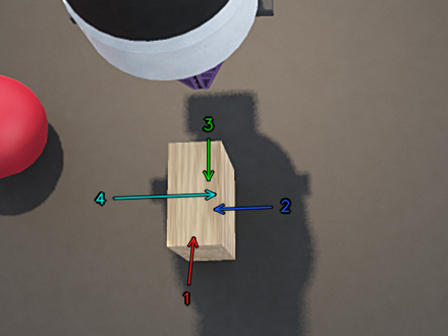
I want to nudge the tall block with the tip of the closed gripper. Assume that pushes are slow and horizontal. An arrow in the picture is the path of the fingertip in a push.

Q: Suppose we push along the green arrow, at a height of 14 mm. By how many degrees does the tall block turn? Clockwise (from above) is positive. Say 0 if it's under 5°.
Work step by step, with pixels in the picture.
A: The push goes from (208, 139) to (208, 179).
In the picture, it goes mostly down.
The center of mass is at (203, 204). Projected to the push's height, it's at (208, 210).
The push's line passes through the center of mass.
Pushing down, through the center of mass, slides it with almost no turn.
Answer: 0
